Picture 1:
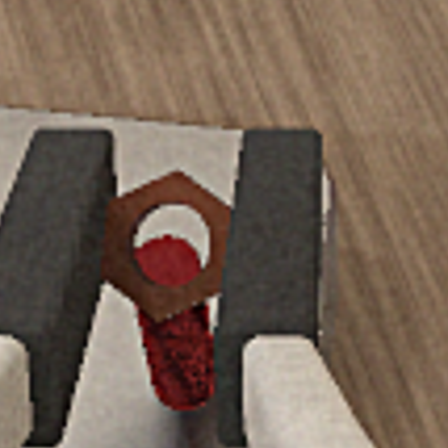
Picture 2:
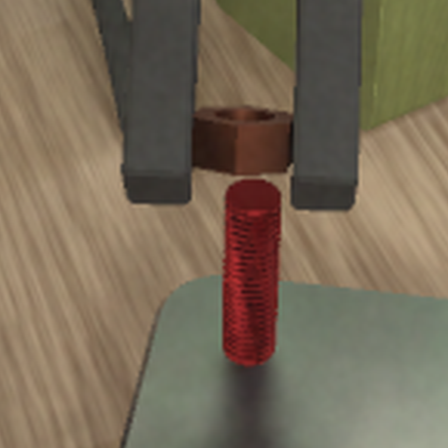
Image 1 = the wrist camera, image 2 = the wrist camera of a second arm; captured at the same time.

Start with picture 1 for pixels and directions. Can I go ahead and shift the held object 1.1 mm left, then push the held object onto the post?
Not yet. Swing the held object's rear end 6.4 degrees right and 26.3 degrees to the far side, pivoting on its bottom. Then make that move, and slide it straight on.
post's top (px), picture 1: (164, 267)
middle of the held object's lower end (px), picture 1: (175, 245)
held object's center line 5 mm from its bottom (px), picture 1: (168, 244)
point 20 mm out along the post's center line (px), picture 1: (140, 135)
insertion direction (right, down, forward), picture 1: [-0.02, 0.64, 0.77]
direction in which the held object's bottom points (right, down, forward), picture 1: [-0.01, 0.22, 0.98]
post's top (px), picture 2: (253, 194)
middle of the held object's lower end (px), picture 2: (242, 165)
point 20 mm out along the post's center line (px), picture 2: (257, 32)
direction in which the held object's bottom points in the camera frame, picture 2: [-0.06, 0.97, 0.25]
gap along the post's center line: 3.8 mm
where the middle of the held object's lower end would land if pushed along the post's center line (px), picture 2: (241, 194)
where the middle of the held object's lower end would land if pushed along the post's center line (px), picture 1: (179, 267)
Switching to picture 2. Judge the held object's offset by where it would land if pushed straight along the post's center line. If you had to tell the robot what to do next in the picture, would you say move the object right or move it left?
I'd say move it right.
